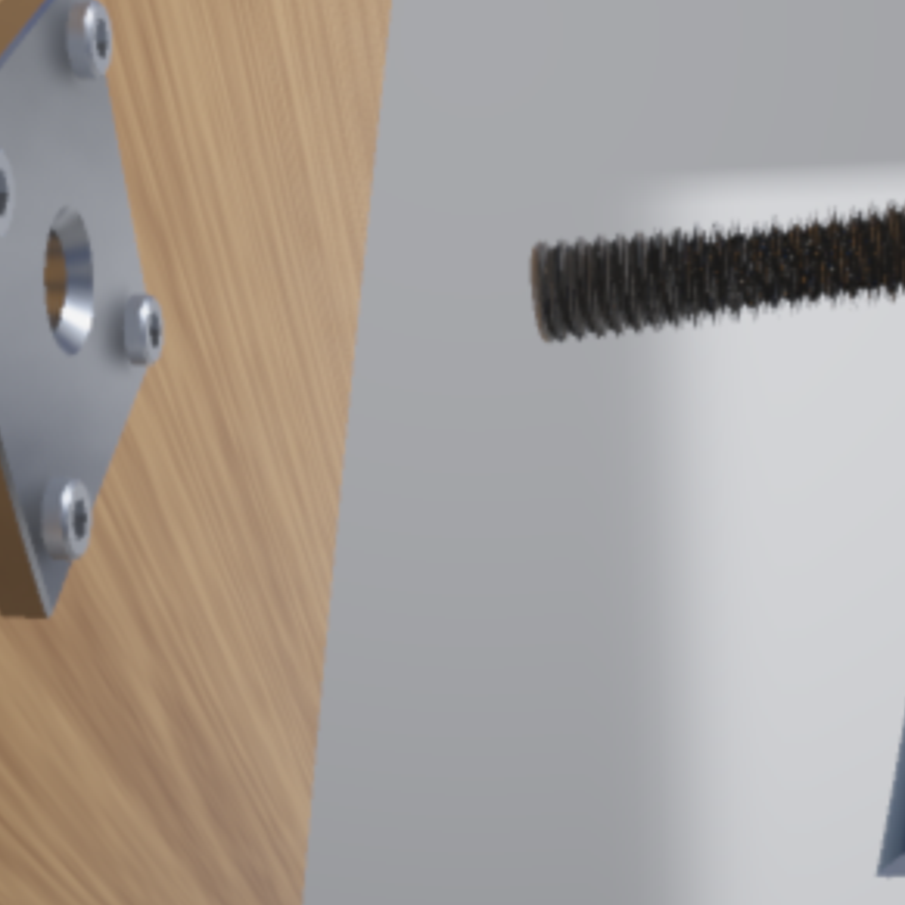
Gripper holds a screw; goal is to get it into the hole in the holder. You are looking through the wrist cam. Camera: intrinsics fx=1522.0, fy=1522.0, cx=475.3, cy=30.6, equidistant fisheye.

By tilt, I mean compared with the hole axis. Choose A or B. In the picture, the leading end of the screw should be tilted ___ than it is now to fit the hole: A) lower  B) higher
B

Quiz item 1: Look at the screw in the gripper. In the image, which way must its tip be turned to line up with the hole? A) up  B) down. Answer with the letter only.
A

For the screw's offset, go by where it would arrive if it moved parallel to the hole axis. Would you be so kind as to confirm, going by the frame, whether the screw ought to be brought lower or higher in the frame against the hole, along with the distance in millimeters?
Higher, 1.5 mm

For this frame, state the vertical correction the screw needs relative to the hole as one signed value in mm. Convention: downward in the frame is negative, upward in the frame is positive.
+1.5 mm

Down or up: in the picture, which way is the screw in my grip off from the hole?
down

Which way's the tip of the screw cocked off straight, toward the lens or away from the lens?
Away
